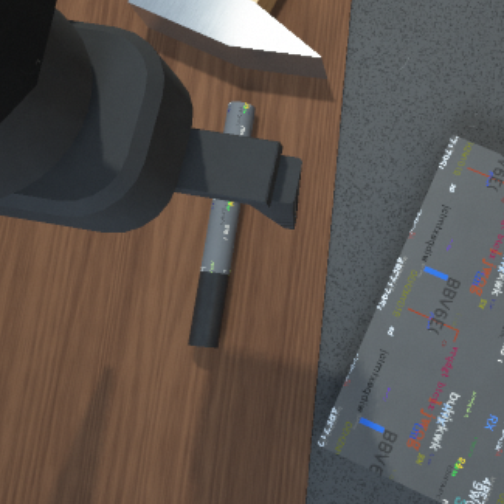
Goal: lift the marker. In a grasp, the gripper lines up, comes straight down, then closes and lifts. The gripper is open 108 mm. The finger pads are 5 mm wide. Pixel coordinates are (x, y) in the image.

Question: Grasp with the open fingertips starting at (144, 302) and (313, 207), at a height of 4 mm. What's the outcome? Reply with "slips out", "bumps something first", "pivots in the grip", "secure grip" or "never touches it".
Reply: secure grip
